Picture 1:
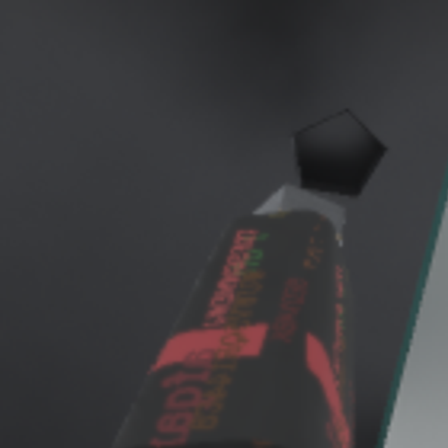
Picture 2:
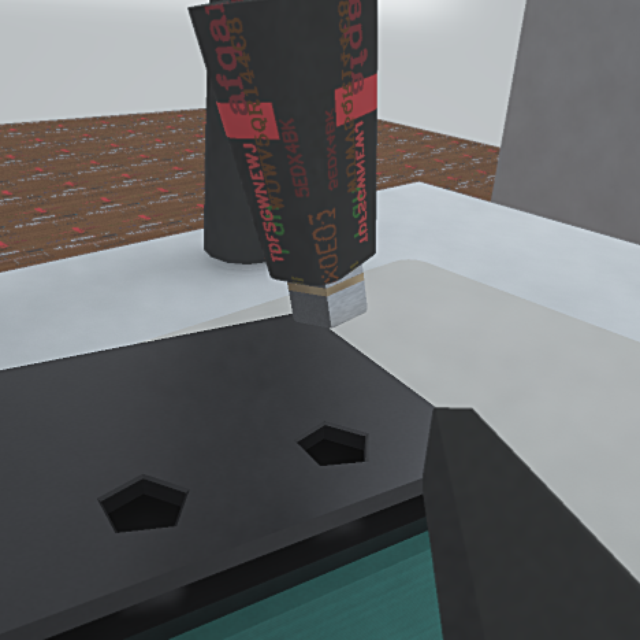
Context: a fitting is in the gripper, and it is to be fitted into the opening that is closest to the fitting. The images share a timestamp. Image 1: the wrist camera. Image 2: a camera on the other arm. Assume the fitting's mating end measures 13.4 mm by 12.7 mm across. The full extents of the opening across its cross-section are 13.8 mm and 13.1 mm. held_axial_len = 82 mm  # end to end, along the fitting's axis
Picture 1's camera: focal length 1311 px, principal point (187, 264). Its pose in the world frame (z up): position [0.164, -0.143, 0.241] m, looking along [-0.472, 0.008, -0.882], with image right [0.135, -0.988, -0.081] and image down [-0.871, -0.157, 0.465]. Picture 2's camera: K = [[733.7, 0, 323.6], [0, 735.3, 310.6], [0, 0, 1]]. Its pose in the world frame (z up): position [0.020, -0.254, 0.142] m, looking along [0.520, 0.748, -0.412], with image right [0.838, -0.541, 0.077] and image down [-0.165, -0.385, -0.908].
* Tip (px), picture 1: (298, 225)
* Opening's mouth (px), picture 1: (337, 158)
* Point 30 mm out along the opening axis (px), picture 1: (342, 251)
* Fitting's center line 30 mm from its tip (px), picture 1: (264, 380)
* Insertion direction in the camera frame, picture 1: [0.08, -0.46, 0.88]
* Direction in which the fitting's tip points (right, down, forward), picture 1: [0.20, -0.60, 0.77]
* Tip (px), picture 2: (330, 311)
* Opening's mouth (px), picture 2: (334, 443)
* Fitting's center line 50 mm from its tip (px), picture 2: (288, 18)
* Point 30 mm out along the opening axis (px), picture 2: (349, 298)
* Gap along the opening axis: 25.1 mm
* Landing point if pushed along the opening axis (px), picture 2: (320, 428)
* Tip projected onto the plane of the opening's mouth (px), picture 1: (299, 151)
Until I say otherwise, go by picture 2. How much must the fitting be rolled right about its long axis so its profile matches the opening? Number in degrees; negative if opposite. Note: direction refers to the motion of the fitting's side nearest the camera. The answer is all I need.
-23
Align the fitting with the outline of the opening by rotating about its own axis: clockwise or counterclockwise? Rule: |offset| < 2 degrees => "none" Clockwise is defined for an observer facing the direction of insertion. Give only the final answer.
Clockwise
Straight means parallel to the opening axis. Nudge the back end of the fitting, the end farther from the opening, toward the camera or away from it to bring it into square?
Away from it
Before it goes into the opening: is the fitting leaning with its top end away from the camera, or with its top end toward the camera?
toward
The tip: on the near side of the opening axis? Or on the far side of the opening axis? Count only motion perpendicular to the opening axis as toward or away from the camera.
Far side
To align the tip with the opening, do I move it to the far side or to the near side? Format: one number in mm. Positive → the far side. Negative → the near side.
-4.7
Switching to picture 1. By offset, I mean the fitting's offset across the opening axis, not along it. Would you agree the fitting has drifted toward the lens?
Yes
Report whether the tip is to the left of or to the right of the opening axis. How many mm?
Left, 5.5 mm
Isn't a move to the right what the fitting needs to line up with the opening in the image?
Yes
